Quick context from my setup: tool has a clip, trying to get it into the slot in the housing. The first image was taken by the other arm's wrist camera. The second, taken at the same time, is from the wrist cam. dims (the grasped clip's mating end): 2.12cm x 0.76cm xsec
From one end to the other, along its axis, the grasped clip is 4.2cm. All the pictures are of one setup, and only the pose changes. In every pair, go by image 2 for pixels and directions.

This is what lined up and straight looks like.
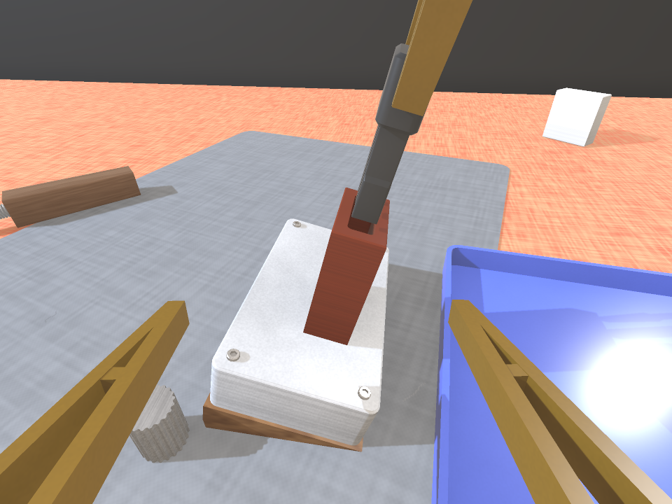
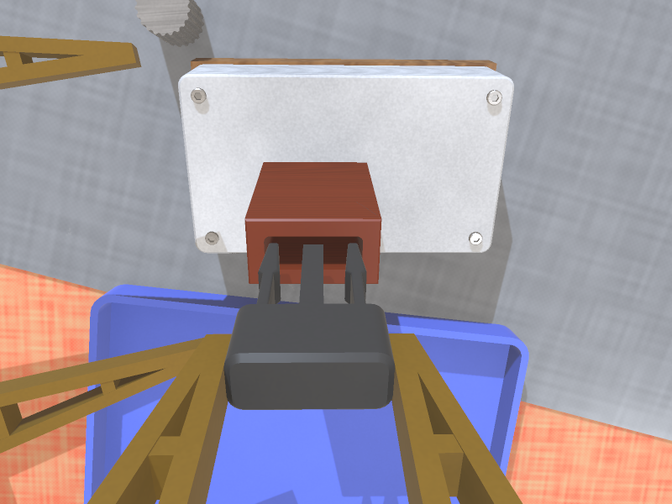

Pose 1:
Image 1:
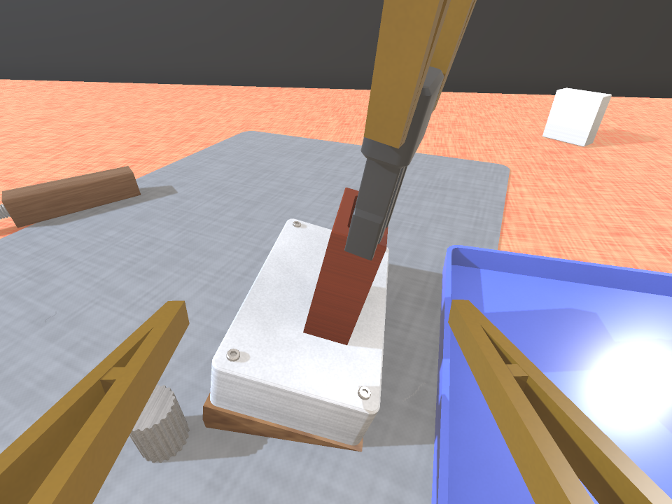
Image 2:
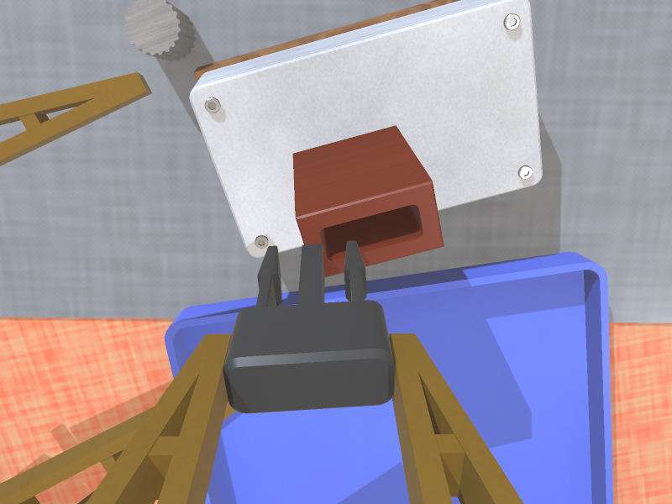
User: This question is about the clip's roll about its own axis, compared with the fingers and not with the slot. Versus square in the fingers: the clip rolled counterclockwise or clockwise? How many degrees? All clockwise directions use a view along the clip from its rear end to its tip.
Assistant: Counterclockwise, 4.2°

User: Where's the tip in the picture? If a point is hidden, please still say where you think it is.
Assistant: (313, 259)

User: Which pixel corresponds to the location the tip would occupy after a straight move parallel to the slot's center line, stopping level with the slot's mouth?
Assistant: (313, 257)

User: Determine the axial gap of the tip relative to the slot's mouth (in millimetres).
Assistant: 0.8 mm

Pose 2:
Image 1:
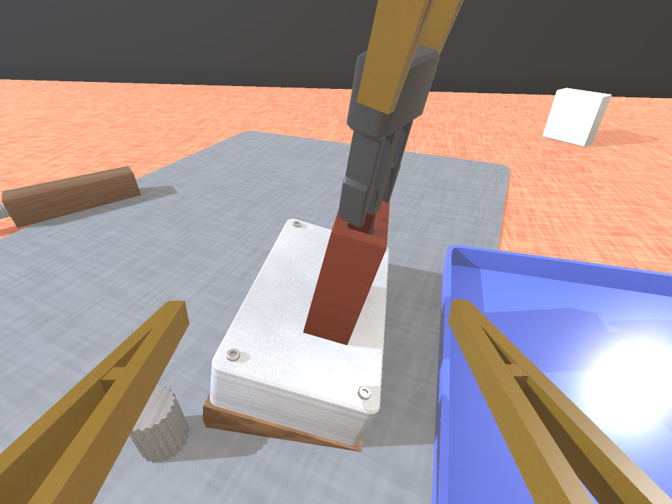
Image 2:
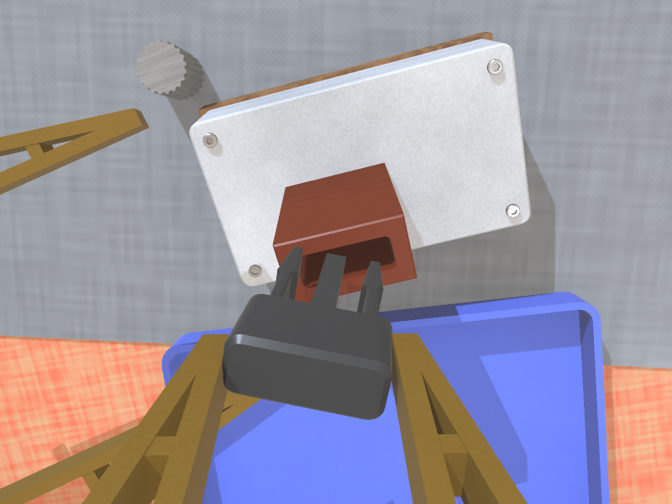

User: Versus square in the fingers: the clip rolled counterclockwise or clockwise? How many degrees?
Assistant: Clockwise, 8.7°

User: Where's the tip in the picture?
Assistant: (334, 269)

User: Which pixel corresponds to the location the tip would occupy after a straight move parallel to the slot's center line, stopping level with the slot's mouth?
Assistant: (333, 263)

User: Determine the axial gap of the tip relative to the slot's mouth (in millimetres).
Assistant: 3.3 mm

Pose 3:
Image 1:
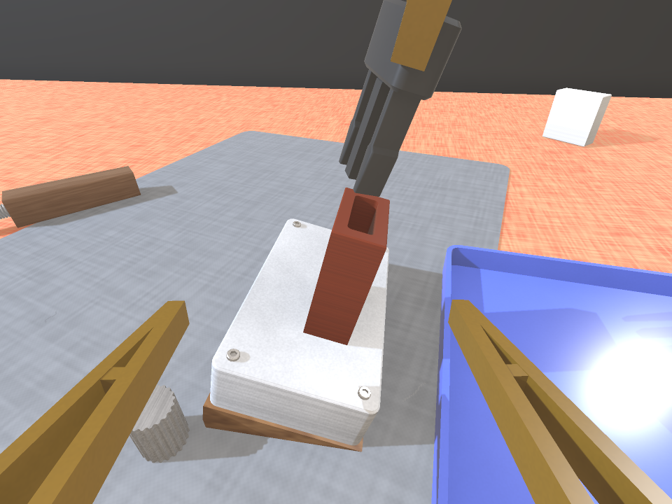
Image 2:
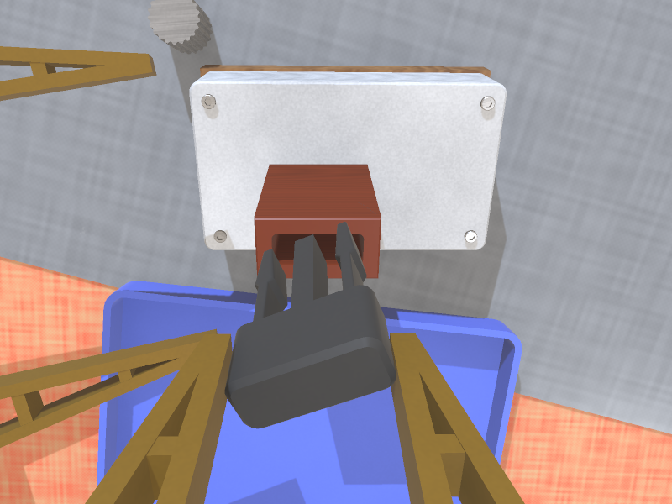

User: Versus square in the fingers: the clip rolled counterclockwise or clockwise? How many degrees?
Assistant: Counterclockwise, 22.2°

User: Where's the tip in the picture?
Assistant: (311, 251)

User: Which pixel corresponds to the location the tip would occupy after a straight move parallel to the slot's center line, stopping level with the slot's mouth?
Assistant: (311, 230)

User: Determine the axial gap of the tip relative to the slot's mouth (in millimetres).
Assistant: 11.4 mm

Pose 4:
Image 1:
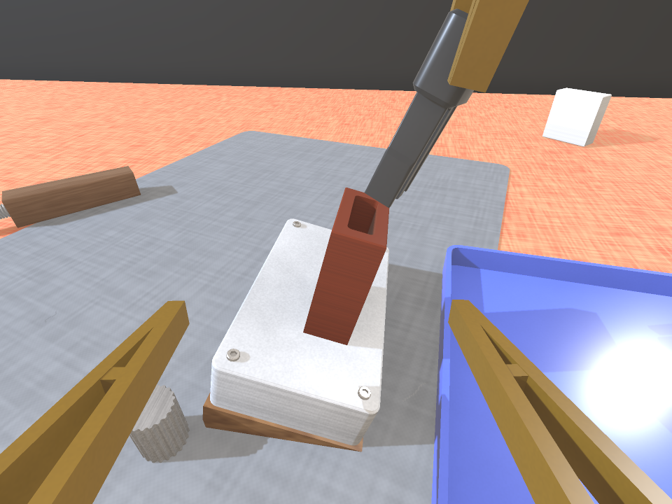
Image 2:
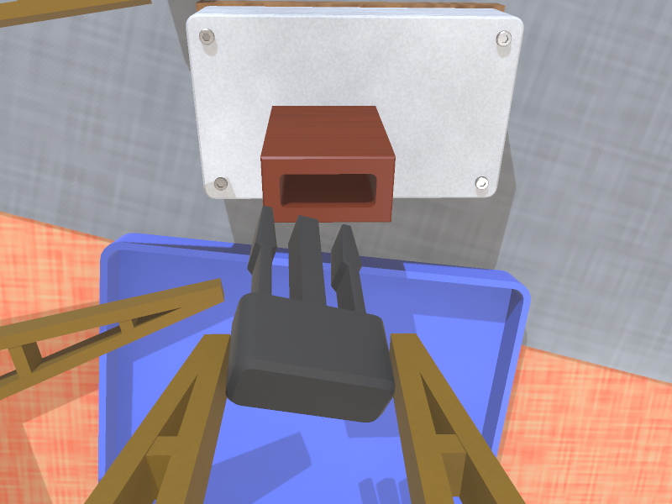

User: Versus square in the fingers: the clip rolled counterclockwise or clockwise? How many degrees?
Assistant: Clockwise, 18.1°

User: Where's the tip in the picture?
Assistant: (302, 230)

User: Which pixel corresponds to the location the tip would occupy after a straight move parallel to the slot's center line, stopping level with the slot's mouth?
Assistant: (303, 206)

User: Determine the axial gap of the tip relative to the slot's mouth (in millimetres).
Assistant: 11.9 mm

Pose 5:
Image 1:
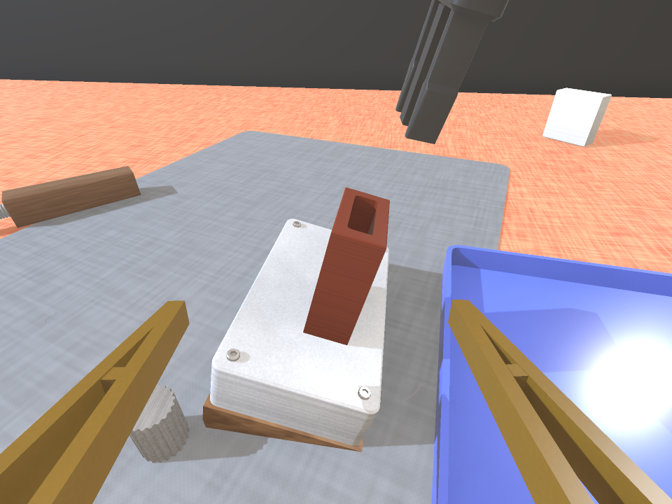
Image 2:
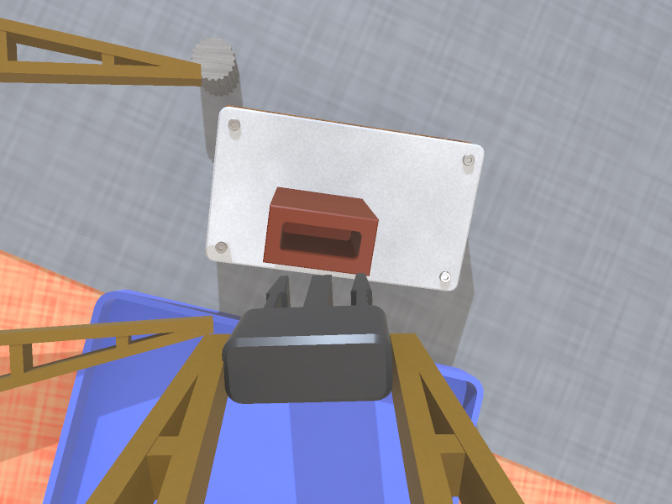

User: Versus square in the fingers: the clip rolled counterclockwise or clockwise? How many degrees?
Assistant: Counterclockwise, 2.9°

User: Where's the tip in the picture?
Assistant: (322, 291)

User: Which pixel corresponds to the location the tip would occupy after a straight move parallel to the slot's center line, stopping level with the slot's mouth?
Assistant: (319, 259)

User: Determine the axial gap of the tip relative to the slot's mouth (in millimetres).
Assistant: 29.3 mm
